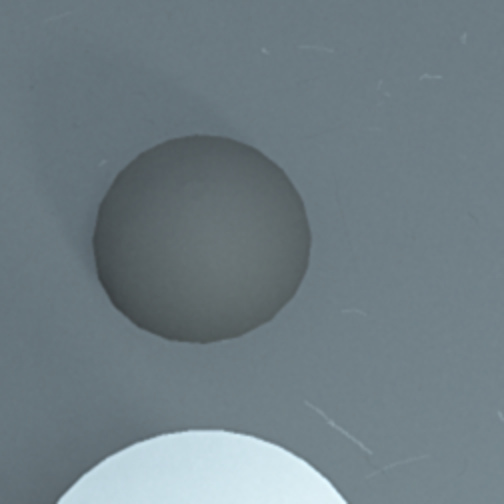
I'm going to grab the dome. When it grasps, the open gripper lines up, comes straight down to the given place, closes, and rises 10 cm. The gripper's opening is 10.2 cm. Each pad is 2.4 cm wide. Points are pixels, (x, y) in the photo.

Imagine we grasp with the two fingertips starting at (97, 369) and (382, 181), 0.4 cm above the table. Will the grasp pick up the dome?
Yes
